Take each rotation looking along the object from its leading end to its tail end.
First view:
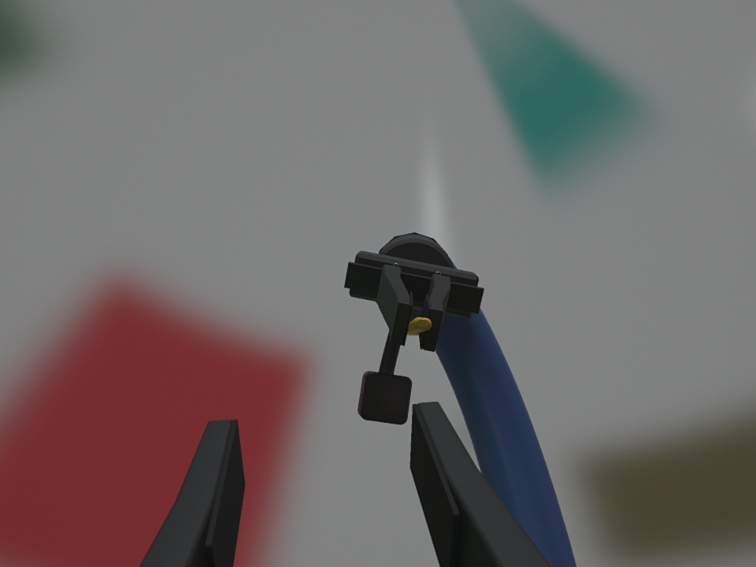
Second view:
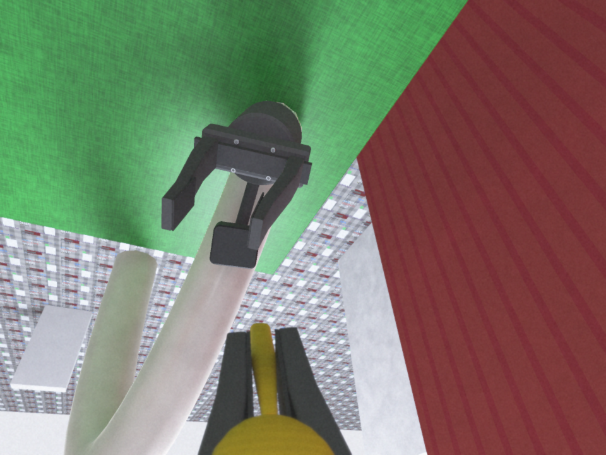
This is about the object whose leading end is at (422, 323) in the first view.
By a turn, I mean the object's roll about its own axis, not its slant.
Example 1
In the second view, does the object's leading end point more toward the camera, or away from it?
Away
